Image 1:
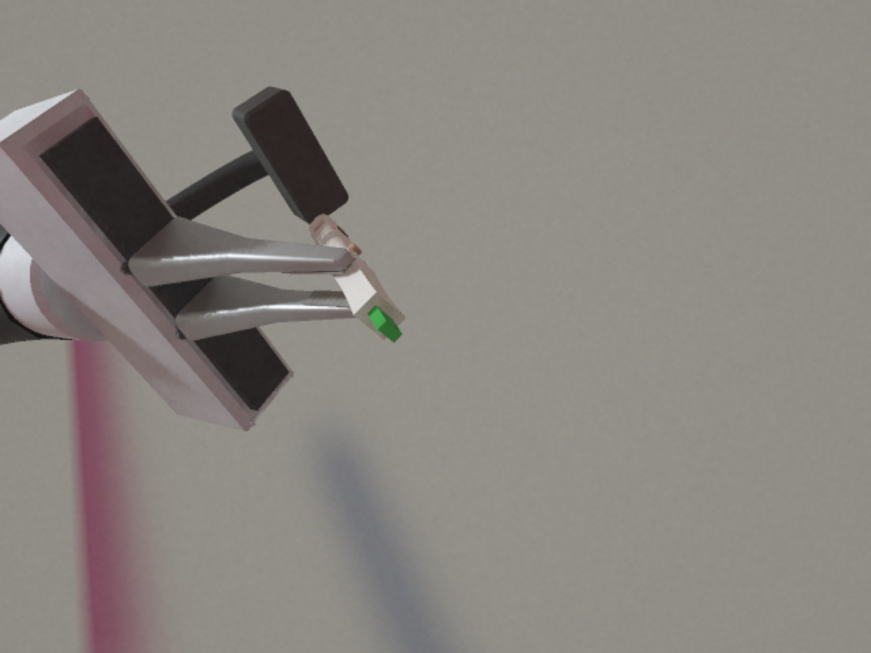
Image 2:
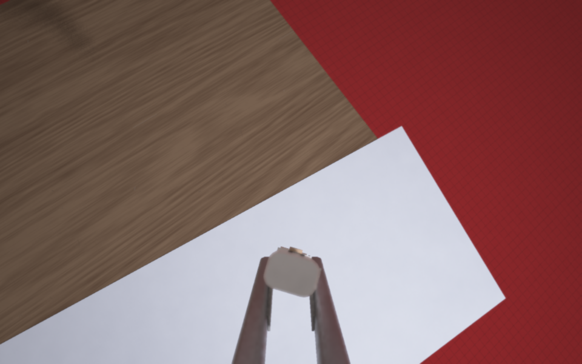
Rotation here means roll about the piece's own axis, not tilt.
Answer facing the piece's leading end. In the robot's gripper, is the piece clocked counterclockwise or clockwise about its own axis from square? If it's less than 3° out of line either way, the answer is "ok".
Counterclockwise
